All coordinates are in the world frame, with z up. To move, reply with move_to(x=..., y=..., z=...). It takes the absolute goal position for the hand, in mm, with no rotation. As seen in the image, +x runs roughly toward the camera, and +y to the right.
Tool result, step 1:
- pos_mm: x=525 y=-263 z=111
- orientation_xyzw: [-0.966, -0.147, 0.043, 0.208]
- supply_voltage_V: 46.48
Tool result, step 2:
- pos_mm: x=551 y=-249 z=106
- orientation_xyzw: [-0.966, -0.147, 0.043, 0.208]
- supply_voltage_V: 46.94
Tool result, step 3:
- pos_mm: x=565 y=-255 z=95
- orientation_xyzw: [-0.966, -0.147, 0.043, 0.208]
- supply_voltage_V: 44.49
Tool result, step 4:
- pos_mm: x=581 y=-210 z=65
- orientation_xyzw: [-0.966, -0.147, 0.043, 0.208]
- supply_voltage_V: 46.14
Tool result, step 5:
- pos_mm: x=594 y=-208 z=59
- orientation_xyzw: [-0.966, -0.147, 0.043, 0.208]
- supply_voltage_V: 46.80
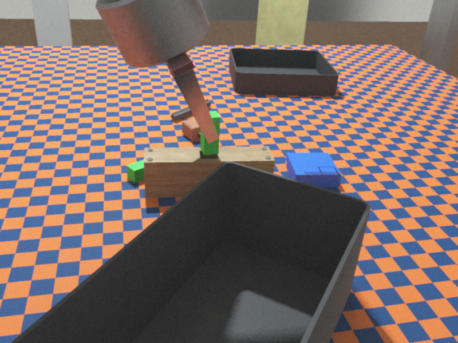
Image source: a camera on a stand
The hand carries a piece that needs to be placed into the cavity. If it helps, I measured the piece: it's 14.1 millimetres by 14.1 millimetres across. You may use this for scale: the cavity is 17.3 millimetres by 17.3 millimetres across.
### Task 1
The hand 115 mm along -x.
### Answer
move_to(x=479, y=-208, z=59)
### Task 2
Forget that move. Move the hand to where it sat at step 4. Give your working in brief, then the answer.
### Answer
Now at x=594 y=-208 z=59
Move by x=-13 y=-2 z=6
x: 594 - 13 = 581
y: -208 - 2 = -210
z: 59 + 6 = 65
Answer: move_to(x=581, y=-210, z=65)
